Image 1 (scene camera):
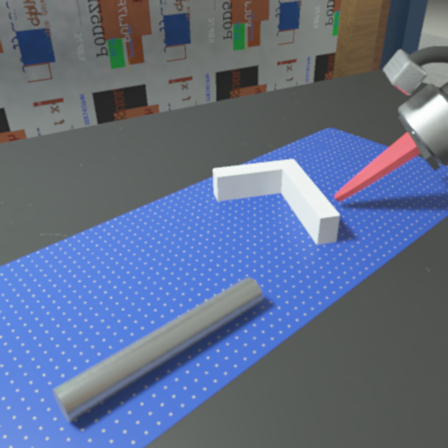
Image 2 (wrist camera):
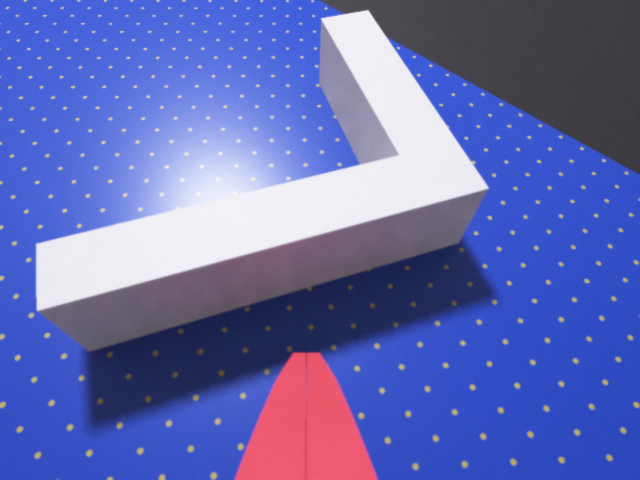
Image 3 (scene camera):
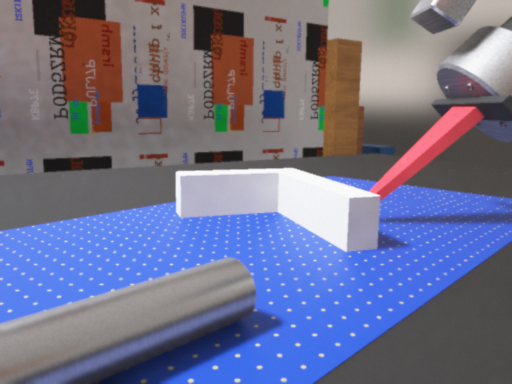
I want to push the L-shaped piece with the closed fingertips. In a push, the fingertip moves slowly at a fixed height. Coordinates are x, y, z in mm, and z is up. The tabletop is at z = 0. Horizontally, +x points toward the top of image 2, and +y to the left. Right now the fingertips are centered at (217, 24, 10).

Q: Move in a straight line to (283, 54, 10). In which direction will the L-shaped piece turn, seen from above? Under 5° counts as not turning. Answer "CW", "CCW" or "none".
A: CW

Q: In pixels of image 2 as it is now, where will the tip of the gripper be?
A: (223, 173)

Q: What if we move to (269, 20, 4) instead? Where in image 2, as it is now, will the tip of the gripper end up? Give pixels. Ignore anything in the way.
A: (321, 219)
